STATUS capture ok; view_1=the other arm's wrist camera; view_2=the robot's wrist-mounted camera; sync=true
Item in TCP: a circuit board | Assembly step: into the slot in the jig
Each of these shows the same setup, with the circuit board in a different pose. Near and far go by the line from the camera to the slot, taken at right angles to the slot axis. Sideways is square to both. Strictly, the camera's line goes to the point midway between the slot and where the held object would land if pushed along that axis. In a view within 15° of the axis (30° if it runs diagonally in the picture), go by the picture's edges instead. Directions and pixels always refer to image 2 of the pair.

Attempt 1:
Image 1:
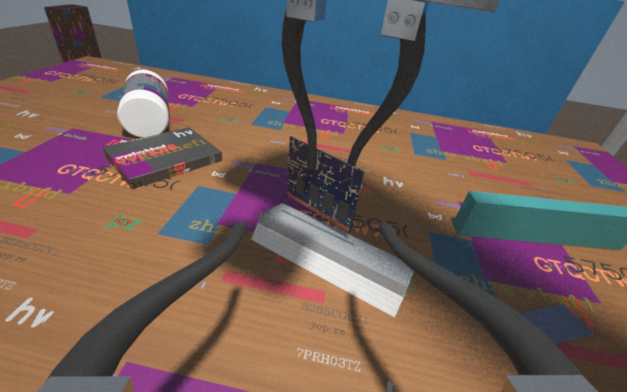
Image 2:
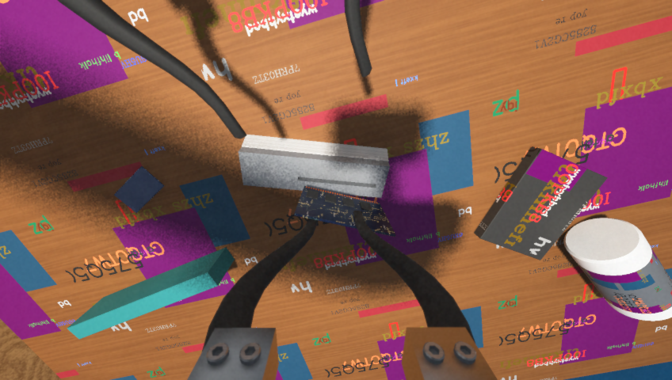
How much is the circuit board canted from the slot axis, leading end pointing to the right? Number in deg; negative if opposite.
-2
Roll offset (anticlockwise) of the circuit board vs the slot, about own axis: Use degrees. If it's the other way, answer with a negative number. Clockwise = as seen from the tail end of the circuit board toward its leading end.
-8
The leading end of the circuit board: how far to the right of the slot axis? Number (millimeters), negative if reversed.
4
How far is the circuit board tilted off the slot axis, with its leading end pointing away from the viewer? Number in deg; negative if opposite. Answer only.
18
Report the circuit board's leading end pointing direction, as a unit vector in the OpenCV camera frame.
[-0.02, -0.31, 0.95]

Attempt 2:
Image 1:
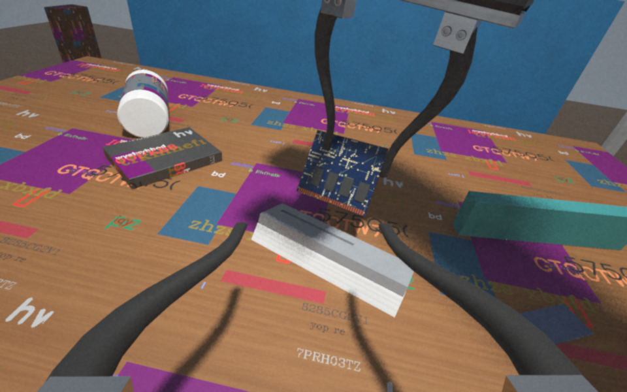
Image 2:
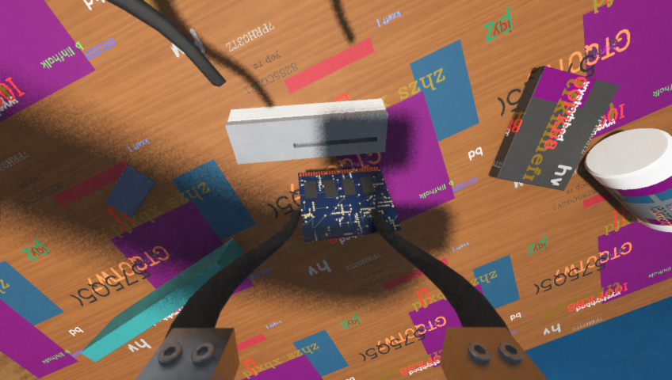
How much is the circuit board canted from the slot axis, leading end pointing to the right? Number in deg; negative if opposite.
-1
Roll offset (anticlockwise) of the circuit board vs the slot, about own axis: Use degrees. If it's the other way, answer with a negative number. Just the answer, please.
-4
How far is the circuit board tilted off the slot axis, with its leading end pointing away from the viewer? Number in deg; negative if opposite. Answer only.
-19
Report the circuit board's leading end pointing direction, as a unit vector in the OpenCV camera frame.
[-0.16, -0.80, 0.57]

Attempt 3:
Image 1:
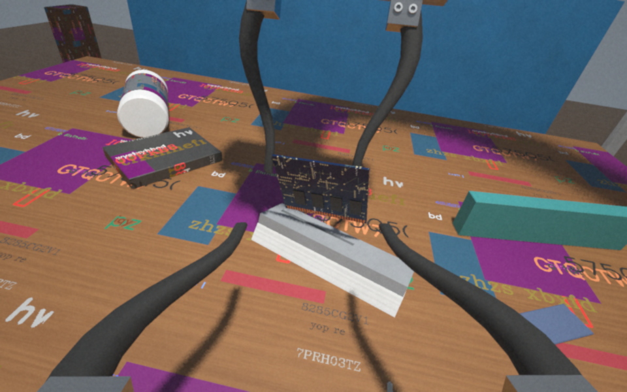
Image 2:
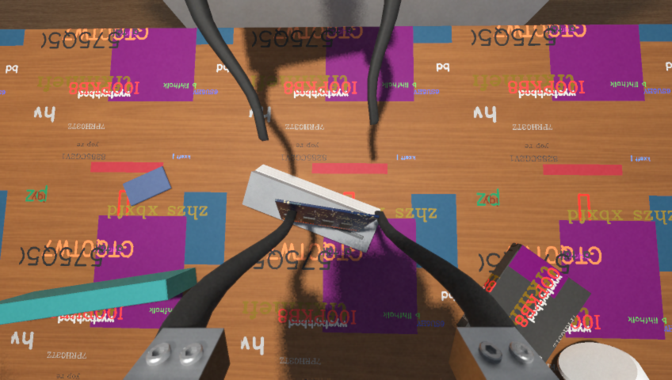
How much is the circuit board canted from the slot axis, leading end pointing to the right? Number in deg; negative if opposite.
0
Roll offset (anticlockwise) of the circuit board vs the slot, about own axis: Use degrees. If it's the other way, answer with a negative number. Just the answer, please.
12
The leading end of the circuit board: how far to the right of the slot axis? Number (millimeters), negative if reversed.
-6
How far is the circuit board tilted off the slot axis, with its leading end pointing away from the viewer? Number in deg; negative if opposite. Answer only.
33
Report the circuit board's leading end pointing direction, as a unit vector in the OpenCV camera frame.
[-0.14, 0.31, 0.94]
